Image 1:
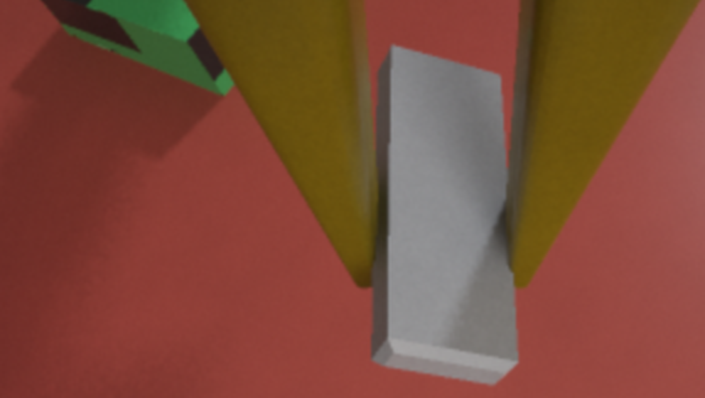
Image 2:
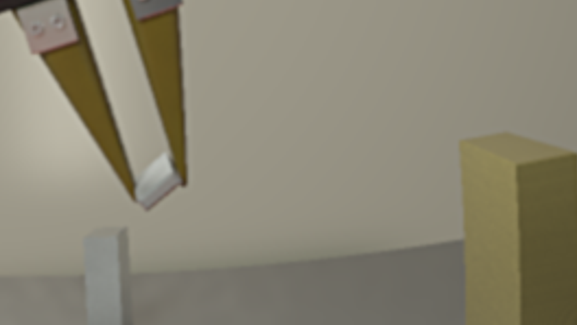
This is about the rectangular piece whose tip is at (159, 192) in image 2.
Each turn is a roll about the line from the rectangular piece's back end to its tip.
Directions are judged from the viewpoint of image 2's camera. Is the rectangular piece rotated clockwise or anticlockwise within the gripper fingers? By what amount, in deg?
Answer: anticlockwise, 23°
